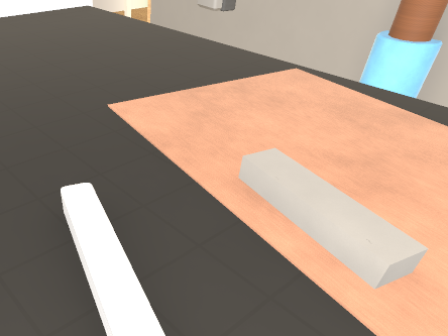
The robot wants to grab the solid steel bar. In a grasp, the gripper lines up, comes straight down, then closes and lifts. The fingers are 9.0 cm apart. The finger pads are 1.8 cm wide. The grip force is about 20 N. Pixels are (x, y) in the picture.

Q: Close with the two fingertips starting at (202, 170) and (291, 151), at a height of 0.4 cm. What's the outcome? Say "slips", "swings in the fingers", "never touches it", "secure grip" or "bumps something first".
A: never touches it
